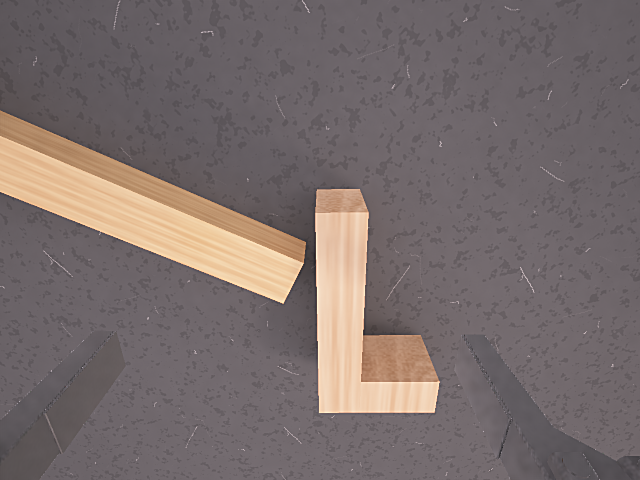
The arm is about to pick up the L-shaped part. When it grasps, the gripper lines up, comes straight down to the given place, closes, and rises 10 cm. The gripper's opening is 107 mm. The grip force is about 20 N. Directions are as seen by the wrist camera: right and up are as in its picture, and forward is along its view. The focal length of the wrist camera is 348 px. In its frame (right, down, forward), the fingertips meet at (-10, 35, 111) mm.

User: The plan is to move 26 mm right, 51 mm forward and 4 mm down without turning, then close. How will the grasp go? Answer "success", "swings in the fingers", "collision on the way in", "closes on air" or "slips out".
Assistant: success
